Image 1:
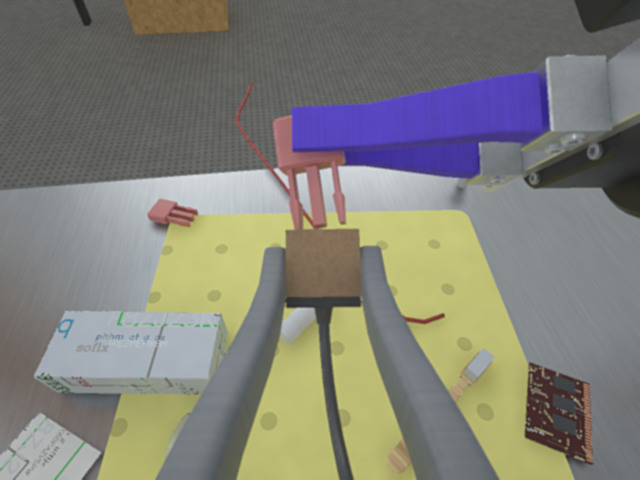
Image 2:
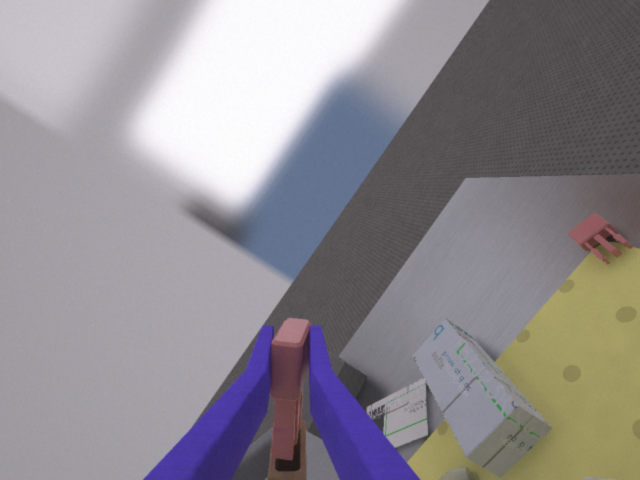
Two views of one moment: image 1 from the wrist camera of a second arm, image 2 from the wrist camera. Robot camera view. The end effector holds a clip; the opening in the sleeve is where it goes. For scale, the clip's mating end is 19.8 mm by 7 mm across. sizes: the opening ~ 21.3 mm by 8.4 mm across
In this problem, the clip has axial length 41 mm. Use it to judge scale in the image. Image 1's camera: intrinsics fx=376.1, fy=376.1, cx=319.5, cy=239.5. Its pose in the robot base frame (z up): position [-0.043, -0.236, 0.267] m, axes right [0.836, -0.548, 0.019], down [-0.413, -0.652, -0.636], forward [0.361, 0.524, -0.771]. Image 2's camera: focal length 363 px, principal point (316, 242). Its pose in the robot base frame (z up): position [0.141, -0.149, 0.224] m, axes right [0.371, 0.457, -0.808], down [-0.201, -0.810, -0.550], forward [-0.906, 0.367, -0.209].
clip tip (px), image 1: (320, 226)
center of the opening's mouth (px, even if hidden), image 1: (322, 230)
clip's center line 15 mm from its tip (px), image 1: (315, 186)
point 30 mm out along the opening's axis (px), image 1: (321, 148)
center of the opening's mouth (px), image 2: (288, 445)
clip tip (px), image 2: (287, 441)
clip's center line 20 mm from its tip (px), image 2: (290, 387)
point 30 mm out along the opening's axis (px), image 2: (289, 370)
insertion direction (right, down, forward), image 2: [-0.02, 0.97, 0.25]
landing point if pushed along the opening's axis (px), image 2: (287, 444)
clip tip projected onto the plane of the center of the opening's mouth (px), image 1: (320, 230)
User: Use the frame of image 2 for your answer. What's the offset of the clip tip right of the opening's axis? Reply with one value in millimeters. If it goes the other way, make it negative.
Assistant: -0.5
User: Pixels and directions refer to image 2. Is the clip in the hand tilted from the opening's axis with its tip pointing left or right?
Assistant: left
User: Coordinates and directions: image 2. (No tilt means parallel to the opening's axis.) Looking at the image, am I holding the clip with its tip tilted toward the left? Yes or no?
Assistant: Yes
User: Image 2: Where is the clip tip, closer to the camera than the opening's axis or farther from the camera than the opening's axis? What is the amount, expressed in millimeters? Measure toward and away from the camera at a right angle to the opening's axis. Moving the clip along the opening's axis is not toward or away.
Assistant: 0.5 mm farther
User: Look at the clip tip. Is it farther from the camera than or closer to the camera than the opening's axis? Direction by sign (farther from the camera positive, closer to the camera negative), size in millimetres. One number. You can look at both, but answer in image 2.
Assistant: +0.5
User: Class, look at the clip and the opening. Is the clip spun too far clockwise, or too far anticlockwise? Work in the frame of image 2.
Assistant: clockwise
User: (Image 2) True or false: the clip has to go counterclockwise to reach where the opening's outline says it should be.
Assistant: True.
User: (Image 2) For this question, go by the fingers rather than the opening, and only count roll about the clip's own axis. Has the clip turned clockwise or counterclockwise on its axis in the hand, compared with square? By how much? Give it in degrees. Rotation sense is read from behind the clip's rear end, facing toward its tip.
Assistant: 9° clockwise
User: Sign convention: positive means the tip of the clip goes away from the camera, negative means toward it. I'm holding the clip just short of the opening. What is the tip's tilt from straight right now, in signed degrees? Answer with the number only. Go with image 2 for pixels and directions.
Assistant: -7
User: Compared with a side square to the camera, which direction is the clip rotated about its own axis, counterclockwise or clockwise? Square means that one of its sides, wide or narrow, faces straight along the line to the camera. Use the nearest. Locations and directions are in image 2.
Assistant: clockwise
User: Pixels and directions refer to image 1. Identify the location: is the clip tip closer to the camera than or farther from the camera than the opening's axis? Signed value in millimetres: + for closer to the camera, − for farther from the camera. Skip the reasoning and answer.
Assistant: +0.5
